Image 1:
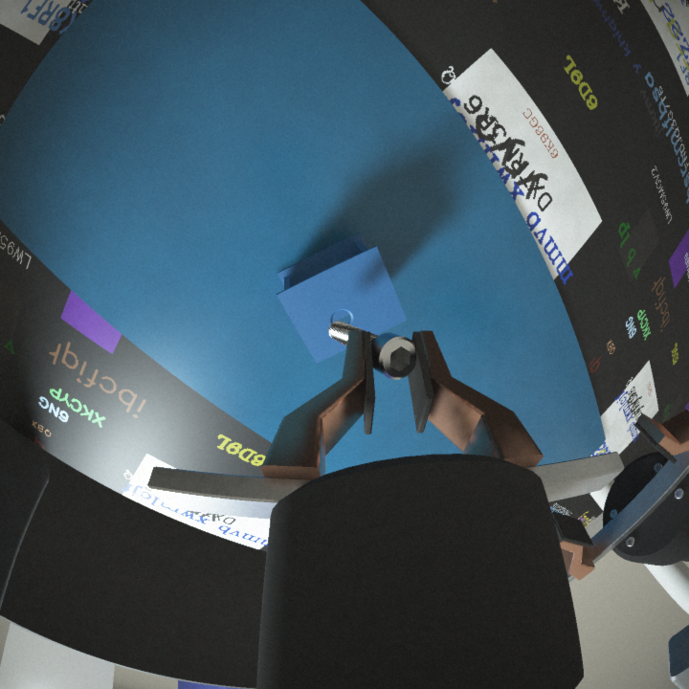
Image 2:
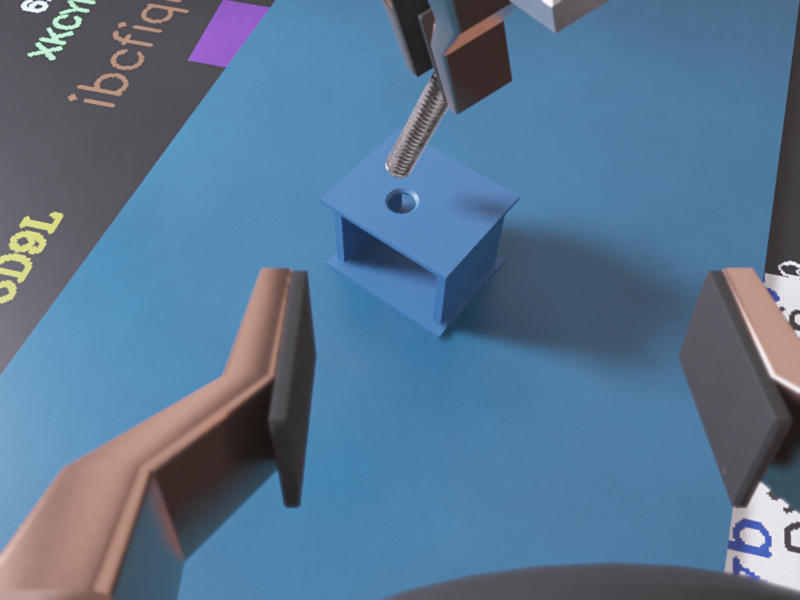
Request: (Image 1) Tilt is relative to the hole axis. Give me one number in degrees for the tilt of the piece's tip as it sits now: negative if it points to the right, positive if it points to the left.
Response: +15°
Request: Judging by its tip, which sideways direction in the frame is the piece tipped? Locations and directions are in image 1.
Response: Left
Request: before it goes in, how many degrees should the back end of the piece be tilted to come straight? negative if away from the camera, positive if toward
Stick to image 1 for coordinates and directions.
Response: -12°
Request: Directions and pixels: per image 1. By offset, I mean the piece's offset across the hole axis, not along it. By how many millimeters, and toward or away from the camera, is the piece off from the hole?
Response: 1 mm toward the camera.
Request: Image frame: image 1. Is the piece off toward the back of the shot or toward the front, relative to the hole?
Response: Toward the front
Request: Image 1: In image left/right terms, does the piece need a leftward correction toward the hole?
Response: No
